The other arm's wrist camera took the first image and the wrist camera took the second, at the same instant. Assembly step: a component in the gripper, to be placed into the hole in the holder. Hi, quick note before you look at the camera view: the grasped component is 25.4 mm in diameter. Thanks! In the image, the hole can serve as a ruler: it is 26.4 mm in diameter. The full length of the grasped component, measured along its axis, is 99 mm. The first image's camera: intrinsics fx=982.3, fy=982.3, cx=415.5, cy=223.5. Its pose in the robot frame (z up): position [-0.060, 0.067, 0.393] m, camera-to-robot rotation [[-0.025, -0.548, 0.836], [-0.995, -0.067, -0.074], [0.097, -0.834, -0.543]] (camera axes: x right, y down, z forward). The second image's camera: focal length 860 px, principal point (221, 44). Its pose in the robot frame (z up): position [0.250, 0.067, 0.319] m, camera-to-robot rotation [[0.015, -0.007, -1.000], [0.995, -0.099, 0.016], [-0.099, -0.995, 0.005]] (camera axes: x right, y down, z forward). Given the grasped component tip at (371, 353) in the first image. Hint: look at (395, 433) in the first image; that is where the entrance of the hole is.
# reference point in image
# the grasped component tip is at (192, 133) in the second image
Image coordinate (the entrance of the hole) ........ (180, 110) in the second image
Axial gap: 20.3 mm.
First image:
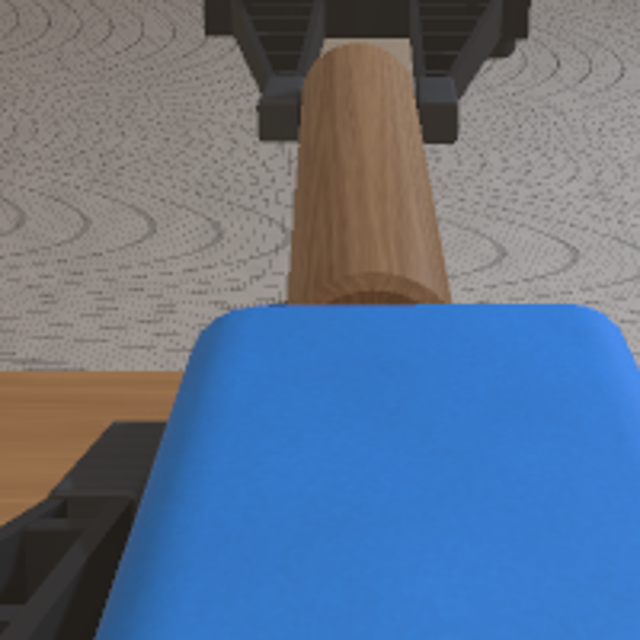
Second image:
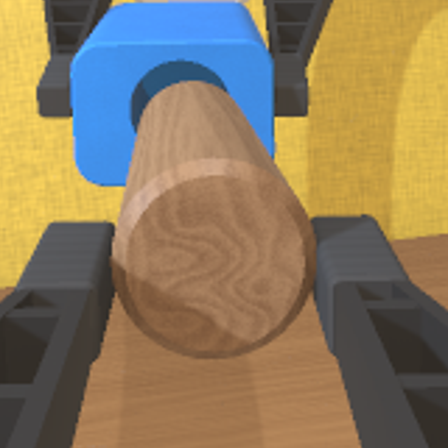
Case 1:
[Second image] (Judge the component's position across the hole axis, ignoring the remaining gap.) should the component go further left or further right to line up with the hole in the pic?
further left
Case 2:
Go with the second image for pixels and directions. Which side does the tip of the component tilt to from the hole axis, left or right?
Left
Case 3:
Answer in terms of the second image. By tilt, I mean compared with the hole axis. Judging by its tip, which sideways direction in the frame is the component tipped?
Left
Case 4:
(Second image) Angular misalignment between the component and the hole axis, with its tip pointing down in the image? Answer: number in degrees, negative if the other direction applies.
7
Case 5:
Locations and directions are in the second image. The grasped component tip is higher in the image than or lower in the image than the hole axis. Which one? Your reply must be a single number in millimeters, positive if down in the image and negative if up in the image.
0.5
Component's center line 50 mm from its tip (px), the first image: (363, 191)
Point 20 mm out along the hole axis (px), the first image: (392, 351)
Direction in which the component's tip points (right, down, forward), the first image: [0.07, 0.49, -0.87]
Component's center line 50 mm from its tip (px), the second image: (200, 178)
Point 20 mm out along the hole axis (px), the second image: (179, 131)
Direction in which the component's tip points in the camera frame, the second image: [-0.06, -0.06, 1.00]
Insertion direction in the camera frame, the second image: [-0.03, -0.18, 0.98]
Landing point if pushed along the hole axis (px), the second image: (192, 111)
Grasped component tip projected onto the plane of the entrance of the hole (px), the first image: (372, 437)
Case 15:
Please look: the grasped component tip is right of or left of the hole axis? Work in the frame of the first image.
Left
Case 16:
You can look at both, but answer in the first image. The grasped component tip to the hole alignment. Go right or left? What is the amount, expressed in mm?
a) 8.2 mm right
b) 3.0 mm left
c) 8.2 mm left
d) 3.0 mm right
d
